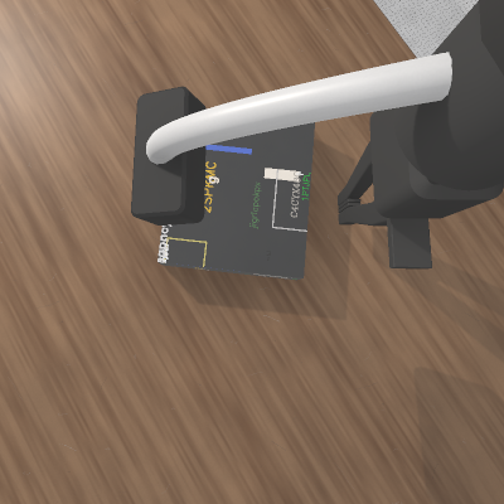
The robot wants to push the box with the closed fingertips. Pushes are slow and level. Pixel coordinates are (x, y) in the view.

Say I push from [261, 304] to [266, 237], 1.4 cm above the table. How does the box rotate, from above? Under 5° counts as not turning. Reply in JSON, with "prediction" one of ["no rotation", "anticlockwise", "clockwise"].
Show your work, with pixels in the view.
In the view, it goes mostly up.
The center of mass is at [237, 193].
The push's line passes right of the center of mass.
Pushing up, right of the center of mass, turns it counterclockwise.
Answer: {"prediction": "anticlockwise"}
